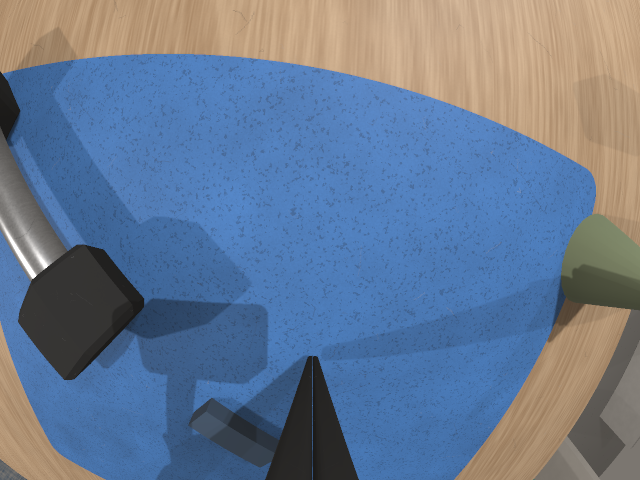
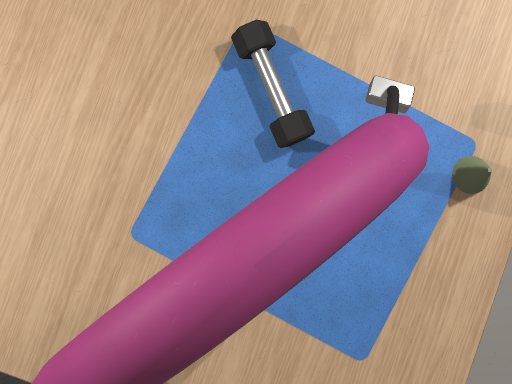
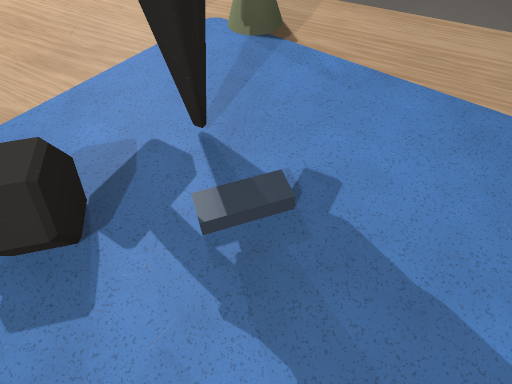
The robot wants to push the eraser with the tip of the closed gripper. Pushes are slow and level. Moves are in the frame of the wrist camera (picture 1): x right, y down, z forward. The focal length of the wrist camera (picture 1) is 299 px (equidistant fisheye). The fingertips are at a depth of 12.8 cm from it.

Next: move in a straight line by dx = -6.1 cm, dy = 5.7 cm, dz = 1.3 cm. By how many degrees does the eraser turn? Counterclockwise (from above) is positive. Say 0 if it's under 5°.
48

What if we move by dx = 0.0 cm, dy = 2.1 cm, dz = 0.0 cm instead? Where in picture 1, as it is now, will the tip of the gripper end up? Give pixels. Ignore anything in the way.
[313, 400]

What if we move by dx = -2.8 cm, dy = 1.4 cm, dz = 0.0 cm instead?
[254, 385]

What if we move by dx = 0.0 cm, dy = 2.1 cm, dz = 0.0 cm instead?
[313, 399]
